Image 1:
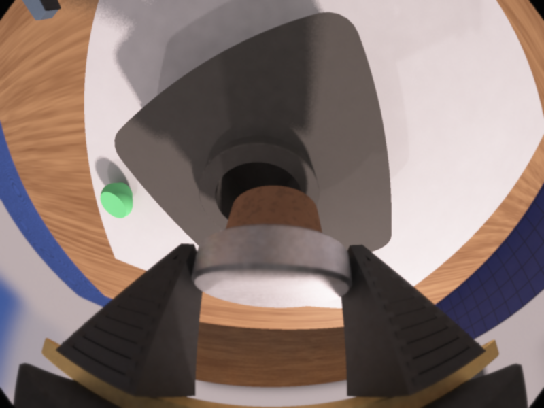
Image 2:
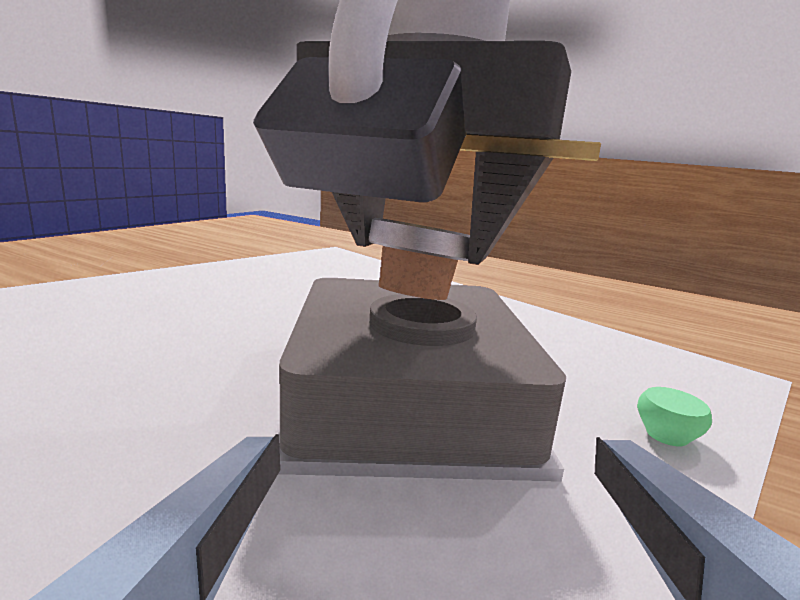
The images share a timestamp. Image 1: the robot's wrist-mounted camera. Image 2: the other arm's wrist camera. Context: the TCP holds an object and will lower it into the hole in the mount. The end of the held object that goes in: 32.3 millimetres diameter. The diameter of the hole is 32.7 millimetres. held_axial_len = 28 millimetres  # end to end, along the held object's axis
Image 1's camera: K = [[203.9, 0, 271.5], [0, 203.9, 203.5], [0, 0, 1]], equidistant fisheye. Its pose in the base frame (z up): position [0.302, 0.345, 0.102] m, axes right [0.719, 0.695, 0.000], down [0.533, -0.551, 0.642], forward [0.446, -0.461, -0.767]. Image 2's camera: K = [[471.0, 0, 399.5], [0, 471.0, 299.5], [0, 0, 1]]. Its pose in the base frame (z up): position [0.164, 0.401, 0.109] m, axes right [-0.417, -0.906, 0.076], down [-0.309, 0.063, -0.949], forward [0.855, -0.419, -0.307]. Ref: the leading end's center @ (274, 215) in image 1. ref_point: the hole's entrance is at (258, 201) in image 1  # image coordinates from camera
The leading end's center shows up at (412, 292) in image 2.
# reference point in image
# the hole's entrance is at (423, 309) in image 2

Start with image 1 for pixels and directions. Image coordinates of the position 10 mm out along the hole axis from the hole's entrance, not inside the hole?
(256, 219)
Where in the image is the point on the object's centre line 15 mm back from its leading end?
(272, 254)
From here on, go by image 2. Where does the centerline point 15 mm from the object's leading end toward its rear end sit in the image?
(419, 257)
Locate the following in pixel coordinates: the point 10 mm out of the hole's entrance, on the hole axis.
(425, 287)
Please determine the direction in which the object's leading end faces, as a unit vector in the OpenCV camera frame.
[-0.18, 0.97, 0.13]
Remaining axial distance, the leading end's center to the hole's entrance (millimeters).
6.6 mm
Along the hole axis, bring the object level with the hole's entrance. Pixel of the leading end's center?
(411, 306)
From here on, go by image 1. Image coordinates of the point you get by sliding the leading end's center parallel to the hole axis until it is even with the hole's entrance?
(274, 203)
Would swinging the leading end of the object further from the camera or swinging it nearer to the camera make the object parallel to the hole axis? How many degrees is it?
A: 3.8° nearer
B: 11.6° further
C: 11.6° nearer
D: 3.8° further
B
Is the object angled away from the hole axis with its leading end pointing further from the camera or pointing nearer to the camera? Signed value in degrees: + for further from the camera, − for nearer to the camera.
-11.6
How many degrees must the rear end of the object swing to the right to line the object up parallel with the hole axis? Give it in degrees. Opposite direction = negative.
1.8
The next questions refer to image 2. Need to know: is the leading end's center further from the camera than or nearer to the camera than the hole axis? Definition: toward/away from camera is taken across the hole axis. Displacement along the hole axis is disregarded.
Further
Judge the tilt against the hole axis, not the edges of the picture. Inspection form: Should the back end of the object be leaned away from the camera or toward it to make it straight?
The back end should be leaned 10.3° toward the camera.
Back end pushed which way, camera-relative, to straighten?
Toward the camera.
